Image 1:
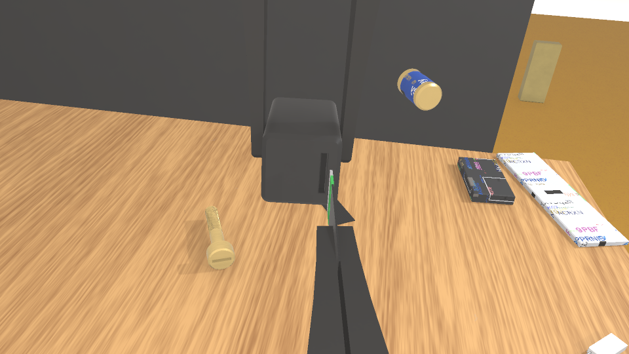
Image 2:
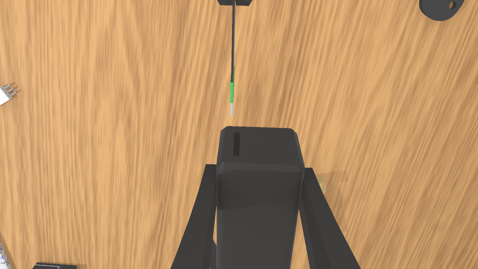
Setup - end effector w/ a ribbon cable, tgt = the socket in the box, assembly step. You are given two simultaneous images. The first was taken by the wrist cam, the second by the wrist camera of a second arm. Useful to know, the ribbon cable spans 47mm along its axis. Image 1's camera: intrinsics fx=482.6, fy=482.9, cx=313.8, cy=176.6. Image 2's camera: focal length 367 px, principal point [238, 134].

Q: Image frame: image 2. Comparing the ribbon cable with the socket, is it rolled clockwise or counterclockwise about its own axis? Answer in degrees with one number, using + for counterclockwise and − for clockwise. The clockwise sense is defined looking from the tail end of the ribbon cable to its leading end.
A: 0
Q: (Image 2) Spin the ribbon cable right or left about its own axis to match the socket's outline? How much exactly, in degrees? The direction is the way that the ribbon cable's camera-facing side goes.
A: 0 deg
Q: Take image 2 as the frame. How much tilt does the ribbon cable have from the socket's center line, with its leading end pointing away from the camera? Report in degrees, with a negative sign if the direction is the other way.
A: 0
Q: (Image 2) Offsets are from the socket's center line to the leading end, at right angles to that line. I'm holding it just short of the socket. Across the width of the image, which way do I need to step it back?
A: To the right.
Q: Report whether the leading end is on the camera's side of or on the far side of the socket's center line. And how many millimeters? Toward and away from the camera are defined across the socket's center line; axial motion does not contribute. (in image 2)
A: 0.6 mm to the camera's side
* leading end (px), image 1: [329, 189]
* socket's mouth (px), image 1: [323, 173]
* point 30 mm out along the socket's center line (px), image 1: [325, 219]
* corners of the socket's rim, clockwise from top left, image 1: [321, 153], [327, 153], [324, 193], [318, 193]
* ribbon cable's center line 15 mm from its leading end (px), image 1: [331, 213]
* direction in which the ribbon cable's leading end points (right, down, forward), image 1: [-0.01, -0.41, 0.91]
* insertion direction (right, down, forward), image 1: [-0.01, -0.41, 0.91]
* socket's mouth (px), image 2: [236, 142]
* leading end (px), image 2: [231, 106]
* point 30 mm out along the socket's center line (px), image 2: [239, 48]
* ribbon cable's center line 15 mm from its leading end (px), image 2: [232, 56]
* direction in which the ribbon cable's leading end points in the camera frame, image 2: [-0.03, 0.87, 0.50]
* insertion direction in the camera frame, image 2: [-0.03, 0.87, 0.50]
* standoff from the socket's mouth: 12.8 mm
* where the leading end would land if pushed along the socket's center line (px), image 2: [231, 143]
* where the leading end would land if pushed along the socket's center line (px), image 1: [328, 172]
